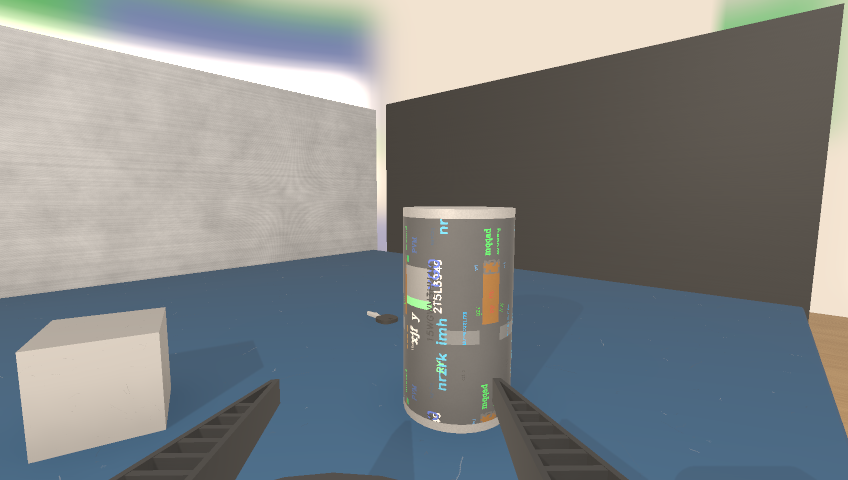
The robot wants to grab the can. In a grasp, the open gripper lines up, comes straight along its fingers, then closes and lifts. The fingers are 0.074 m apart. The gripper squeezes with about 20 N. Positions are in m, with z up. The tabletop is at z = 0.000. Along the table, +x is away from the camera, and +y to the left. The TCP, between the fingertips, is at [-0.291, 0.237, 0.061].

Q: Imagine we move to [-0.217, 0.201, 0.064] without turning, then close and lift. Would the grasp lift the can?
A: No

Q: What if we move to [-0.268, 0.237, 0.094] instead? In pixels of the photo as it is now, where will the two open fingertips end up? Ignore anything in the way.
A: [297, 283] and [484, 282]

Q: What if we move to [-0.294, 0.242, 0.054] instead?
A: [263, 414] and [480, 412]

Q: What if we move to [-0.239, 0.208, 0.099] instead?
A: [378, 260] and [535, 260]

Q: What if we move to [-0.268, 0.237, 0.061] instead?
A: [300, 363] and [482, 362]

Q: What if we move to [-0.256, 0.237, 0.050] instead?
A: [309, 375] and [478, 374]

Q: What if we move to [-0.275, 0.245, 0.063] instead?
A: [275, 367] and [466, 366]

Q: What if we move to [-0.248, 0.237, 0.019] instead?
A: [316, 431] and [474, 430]

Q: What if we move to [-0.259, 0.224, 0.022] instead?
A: [340, 440] and [508, 438]
